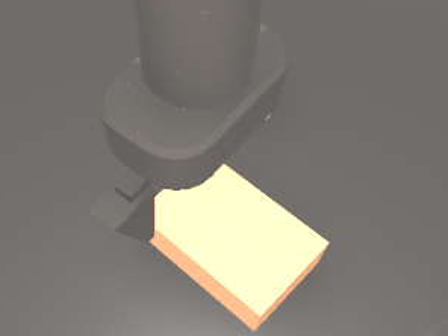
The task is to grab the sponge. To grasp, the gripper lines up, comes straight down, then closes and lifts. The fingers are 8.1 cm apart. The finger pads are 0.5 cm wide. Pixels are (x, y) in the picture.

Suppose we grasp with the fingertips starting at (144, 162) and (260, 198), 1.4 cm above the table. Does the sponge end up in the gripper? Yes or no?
No
